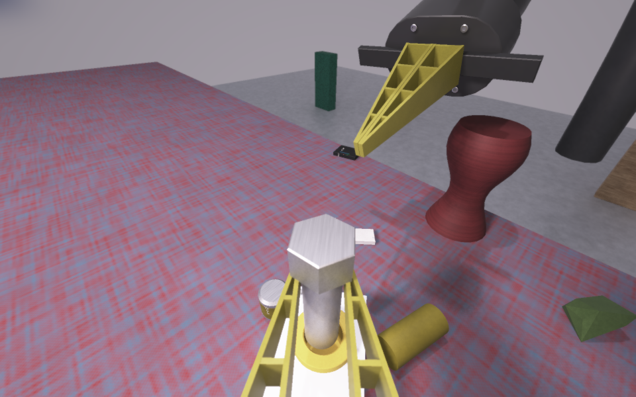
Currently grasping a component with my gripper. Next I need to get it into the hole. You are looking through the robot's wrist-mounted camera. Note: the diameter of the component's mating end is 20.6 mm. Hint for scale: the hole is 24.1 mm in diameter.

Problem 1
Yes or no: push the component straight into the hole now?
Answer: Yes. It's lined up and straight, so slide it straight in.
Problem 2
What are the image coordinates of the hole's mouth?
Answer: (323, 333)
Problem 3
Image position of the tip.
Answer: (321, 331)
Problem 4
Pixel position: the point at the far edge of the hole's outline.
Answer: (323, 314)
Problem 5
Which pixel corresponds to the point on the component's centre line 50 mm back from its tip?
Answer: (322, 283)
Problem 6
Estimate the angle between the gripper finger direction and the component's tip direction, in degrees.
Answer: 88°
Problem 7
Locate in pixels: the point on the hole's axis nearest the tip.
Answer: (323, 331)
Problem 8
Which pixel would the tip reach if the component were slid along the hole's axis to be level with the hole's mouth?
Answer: (321, 333)
